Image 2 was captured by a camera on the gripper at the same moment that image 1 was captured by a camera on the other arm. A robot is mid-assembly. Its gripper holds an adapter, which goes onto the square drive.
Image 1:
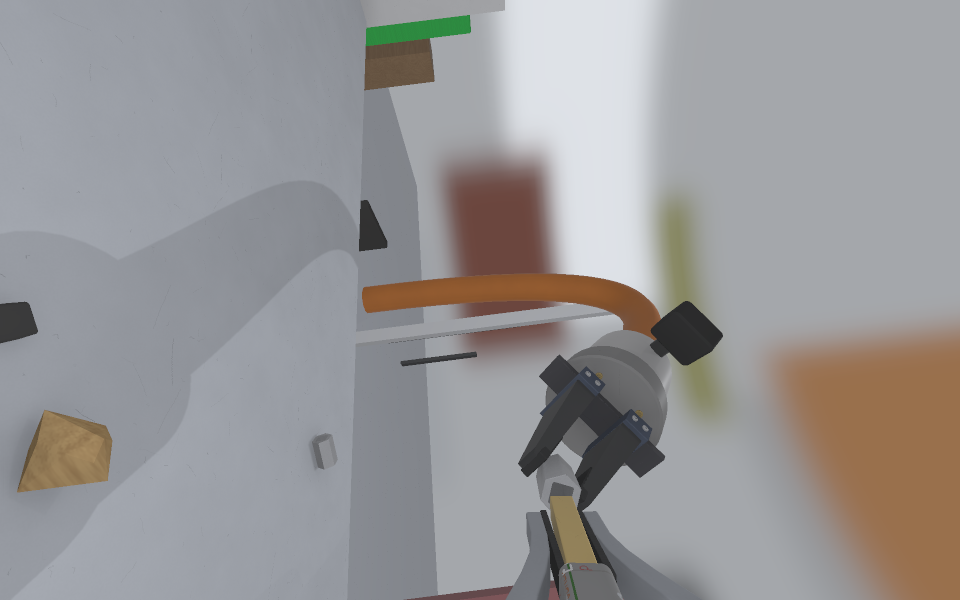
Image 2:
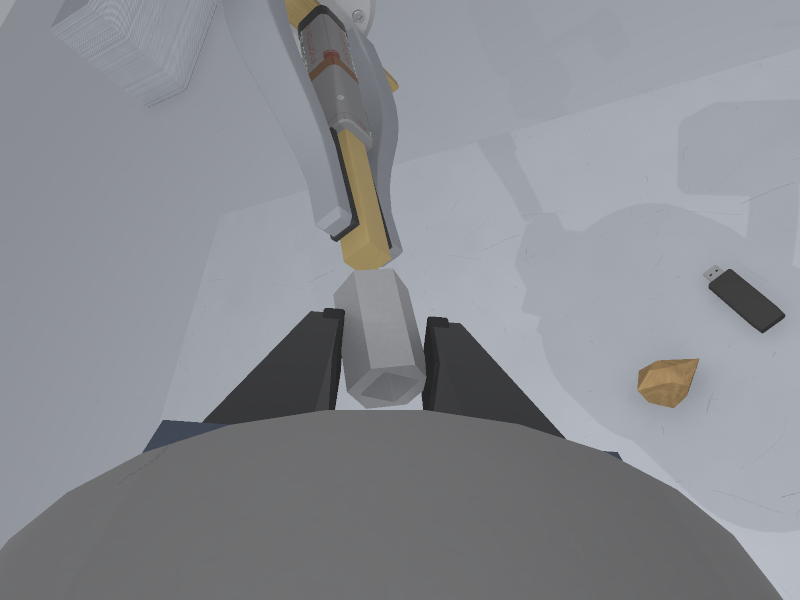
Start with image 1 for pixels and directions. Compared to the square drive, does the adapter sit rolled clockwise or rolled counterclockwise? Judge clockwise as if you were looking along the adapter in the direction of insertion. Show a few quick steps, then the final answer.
Across its leading end, its midline runs from (543, 490) to (579, 500)
Matched to the square drive, that would run from (542, 495) to (579, 495)
So it's rolled about 15° counterclockwise
Answer: counterclockwise

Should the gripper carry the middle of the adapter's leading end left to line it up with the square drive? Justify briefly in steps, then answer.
Leading end at (560, 495), square drive at (561, 507)
Gap along the axis ≈ 11.8 mm
Pushed straight on, it lands at (564, 507)
Its miss has a component of 3.1 px right
Scale that way ≈ 2.37 px/mm
Offset = 3.1 / 2.37 = 1.3 mm
Answer: yes
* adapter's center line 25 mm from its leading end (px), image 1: (554, 474)
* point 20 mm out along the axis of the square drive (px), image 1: (555, 487)
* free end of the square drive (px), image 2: (367, 260)
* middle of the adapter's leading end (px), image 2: (370, 291)
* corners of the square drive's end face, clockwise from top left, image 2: (342, 261), (369, 241), (392, 258), (366, 277)
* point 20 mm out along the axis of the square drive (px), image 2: (379, 318)
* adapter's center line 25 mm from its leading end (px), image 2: (387, 373)
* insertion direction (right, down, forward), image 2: [-0.18, -0.76, 0.63]
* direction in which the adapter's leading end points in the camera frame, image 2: [-0.18, -0.76, 0.63]
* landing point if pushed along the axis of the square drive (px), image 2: (364, 257)
